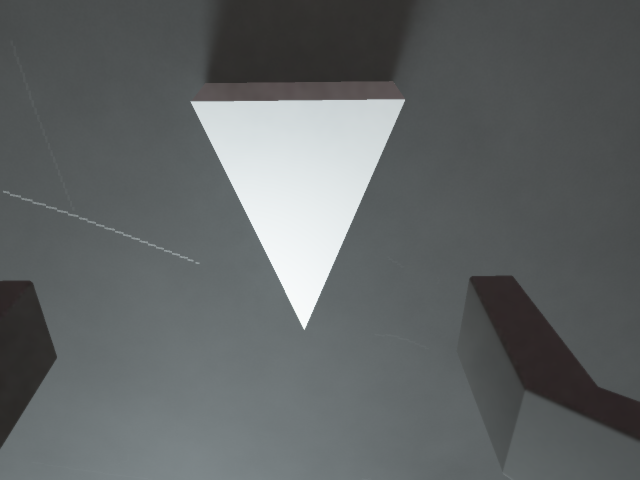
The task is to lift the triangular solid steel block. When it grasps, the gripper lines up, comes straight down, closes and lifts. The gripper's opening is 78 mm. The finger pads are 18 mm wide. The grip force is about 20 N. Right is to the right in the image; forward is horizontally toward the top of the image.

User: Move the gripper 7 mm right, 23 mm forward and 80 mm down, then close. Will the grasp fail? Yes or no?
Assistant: No

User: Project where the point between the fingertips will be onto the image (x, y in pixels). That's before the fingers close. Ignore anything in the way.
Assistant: (296, 93)

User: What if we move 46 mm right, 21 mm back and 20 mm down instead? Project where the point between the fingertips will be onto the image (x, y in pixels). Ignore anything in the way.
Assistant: (456, 332)

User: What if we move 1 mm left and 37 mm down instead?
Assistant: (266, 227)

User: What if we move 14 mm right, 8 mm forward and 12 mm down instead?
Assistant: (329, 250)

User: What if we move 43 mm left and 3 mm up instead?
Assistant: (14, 332)
